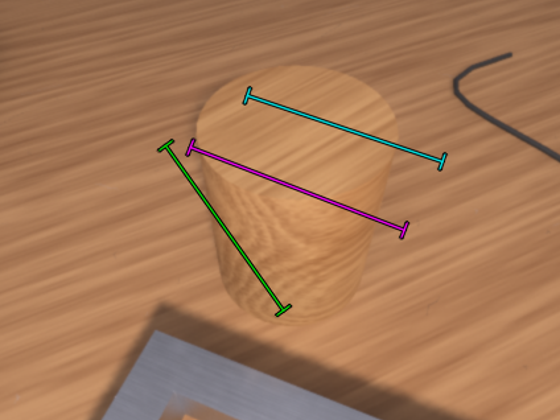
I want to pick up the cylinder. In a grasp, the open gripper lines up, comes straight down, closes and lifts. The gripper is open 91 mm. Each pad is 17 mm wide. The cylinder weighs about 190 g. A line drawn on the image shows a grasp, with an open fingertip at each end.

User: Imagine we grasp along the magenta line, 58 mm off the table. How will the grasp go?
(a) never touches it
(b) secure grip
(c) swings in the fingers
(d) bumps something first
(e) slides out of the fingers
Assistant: b
